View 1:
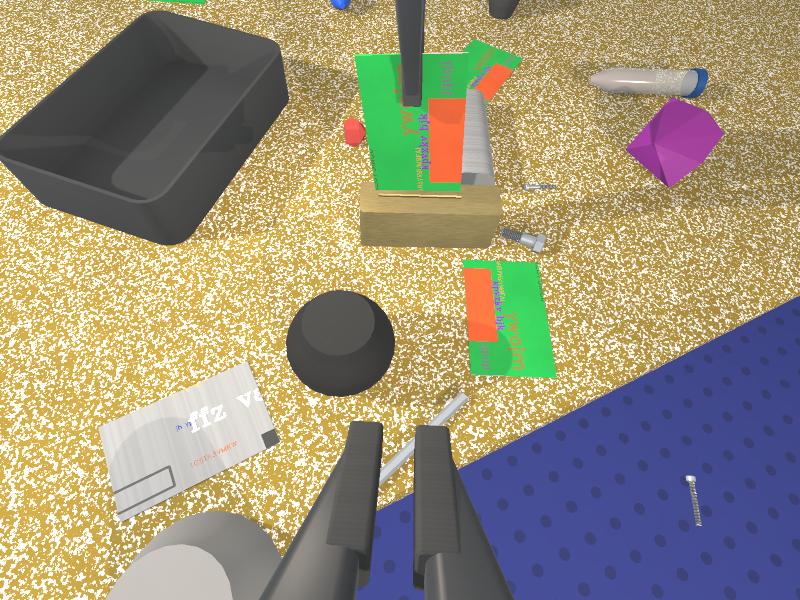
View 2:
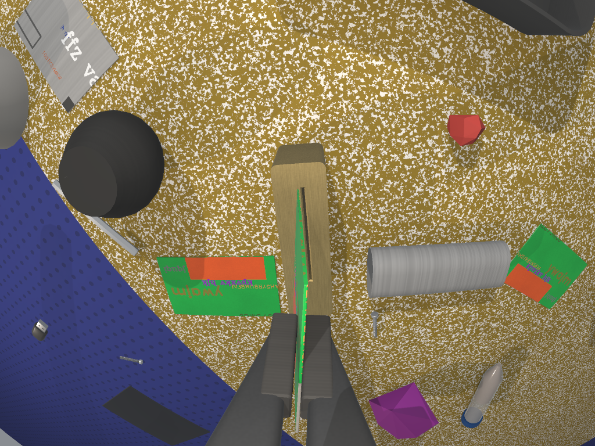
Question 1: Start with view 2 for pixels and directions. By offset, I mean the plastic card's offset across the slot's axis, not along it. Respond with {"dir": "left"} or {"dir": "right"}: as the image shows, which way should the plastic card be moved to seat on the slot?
{"dir": "right"}

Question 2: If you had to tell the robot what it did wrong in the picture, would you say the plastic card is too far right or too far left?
I'd say it's too far left.

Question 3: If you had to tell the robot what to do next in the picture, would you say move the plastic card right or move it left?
I'd say move it right.

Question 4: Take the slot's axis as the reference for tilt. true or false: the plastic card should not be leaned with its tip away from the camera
true

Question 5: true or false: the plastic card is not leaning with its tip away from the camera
false

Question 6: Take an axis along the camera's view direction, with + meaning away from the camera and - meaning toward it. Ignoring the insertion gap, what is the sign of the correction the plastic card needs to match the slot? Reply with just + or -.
+

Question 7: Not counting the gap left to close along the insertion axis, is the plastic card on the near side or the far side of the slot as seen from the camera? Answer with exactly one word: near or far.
near

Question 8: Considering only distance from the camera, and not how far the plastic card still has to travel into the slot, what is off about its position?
It is too close to the camera

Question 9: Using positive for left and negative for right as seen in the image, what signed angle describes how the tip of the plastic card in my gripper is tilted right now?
3°

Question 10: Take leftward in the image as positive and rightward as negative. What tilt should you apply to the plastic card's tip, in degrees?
-3°

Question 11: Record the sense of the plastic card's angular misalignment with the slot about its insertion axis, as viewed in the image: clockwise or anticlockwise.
clockwise

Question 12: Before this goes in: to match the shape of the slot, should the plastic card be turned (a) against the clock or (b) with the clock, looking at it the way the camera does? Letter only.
a
